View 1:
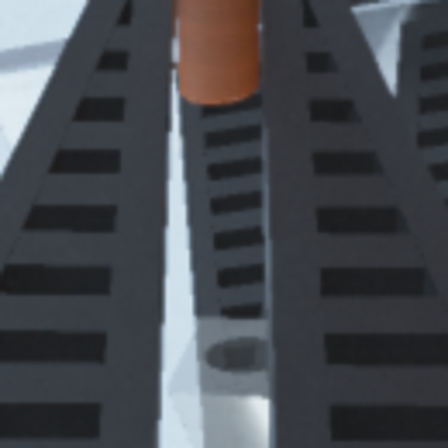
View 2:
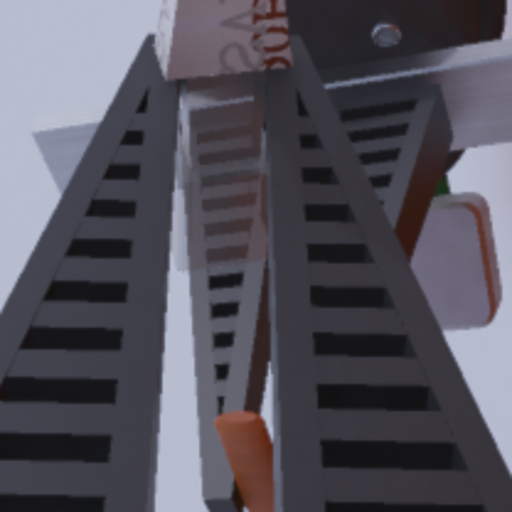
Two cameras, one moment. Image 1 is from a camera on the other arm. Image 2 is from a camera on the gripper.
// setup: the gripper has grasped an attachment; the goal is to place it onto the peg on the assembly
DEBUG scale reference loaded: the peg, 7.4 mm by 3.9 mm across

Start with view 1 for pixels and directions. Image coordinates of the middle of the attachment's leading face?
(243, 355)
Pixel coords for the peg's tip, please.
(219, 97)
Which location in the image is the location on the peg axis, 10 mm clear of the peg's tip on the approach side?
(219, 187)
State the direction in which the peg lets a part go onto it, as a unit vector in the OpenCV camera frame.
[-0.01, -0.87, -0.49]
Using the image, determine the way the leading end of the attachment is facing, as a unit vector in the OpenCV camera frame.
[-0.30, -0.81, -0.50]
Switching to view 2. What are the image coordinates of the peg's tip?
(237, 416)
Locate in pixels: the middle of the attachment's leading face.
(219, 242)
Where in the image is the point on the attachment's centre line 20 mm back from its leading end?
(221, 119)
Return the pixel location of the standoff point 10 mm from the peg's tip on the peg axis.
(217, 361)
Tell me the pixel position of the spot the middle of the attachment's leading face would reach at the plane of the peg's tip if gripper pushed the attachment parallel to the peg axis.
(262, 368)
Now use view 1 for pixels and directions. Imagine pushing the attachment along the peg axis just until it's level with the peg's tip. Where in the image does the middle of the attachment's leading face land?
(243, 154)
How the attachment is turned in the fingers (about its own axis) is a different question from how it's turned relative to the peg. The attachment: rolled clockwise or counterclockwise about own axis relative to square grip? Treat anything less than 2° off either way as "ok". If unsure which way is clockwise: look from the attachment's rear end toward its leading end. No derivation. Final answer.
Counterclockwise
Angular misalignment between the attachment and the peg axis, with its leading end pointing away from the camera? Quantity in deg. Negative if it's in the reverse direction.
-2
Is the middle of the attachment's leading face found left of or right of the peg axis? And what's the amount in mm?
2.1 mm right
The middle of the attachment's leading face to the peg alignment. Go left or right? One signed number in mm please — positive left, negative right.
2.1
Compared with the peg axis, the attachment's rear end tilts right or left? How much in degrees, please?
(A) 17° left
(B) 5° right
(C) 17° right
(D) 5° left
C
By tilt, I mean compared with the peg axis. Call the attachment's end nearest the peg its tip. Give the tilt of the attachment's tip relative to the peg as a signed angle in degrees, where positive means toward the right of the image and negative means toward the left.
-17°
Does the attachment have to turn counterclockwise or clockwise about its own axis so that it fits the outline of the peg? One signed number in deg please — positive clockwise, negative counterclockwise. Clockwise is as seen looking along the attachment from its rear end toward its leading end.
31
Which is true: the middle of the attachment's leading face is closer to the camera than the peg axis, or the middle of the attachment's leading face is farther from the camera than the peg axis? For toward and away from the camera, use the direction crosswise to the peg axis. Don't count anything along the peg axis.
Closer
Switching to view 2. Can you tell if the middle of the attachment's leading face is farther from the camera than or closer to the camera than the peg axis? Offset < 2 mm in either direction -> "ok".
Farther
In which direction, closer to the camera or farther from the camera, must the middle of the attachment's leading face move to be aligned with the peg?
Closer
